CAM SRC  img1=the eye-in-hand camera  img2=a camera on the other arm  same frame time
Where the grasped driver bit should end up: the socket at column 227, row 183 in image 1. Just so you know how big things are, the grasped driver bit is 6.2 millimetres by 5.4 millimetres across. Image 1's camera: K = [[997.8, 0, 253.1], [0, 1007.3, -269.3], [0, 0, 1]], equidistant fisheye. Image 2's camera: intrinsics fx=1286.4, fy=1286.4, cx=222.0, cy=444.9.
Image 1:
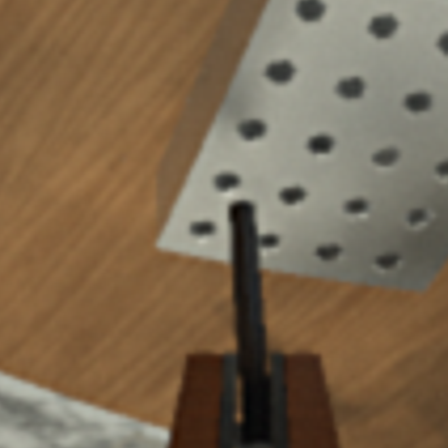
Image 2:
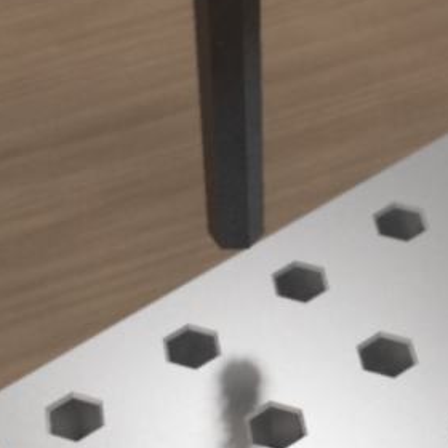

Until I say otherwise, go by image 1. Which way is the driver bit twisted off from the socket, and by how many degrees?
Counterclockwise, 20°
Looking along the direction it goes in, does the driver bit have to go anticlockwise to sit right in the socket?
No
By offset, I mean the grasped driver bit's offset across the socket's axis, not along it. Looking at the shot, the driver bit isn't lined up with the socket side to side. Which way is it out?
Right
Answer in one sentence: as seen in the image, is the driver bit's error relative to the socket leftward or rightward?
Its error is rightward.
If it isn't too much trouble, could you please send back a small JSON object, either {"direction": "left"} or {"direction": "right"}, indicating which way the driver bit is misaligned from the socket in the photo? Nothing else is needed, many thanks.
{"direction": "right"}
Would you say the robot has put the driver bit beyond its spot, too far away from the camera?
No
